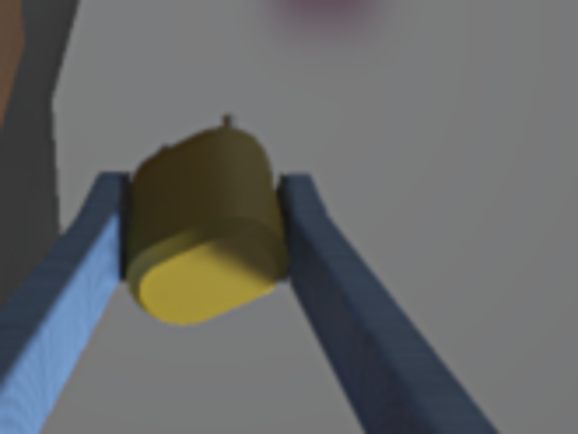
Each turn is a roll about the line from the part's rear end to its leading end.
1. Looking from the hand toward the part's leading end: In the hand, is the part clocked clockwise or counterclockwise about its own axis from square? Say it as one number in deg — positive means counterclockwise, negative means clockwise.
29.7

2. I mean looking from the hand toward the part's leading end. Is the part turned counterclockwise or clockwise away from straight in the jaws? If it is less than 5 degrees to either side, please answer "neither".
counterclockwise
